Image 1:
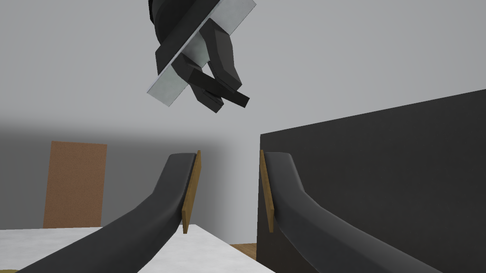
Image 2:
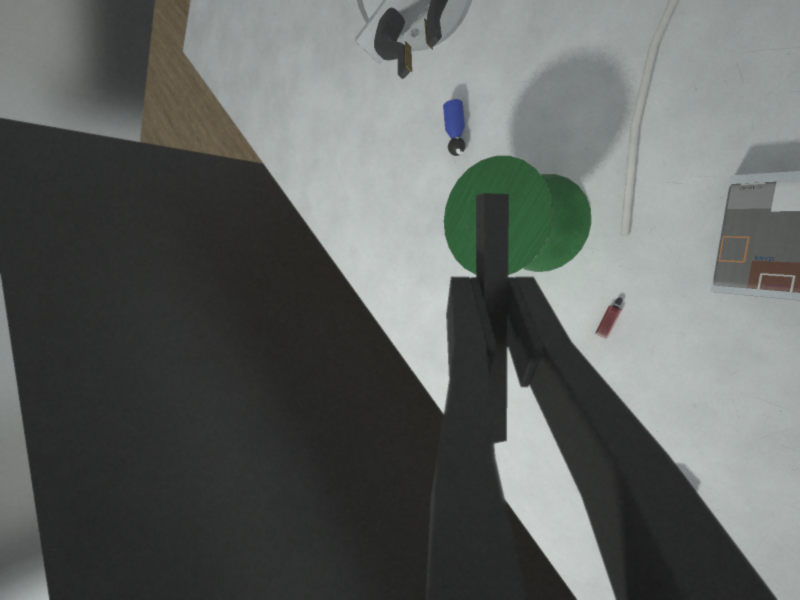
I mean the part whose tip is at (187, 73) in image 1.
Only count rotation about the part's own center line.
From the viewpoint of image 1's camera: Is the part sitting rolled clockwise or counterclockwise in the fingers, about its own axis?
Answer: Counterclockwise
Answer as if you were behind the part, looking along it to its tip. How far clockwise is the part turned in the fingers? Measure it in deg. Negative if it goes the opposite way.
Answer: 18
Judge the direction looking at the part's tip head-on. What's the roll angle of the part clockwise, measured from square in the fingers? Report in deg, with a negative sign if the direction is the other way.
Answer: -18
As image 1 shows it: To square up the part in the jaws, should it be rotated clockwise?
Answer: Yes
